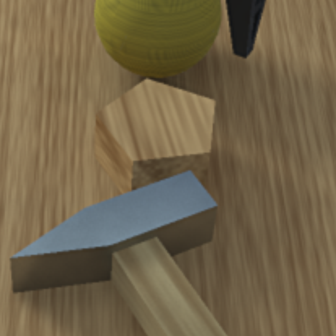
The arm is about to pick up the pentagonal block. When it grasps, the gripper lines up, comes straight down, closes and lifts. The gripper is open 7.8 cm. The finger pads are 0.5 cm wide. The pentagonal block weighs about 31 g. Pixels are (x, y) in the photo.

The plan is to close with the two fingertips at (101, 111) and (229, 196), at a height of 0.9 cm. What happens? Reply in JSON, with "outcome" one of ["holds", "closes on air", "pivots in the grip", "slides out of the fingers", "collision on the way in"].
{"outcome": "holds"}
